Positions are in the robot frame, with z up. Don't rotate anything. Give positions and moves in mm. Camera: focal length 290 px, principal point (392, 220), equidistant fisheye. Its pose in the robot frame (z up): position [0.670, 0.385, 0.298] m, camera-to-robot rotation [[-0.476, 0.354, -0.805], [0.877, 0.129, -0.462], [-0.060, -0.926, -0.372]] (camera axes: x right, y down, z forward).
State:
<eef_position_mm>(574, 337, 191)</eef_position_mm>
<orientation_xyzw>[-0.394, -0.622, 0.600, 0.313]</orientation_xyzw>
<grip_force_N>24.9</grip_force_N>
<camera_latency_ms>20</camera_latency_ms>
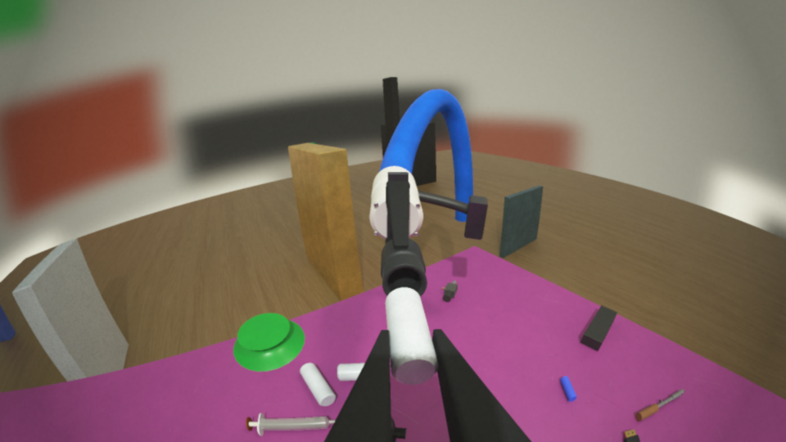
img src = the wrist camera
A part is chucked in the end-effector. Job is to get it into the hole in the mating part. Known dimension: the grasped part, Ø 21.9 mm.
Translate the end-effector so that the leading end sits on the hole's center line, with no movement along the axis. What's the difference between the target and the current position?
(-1, 2, -3)
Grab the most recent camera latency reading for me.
20 ms
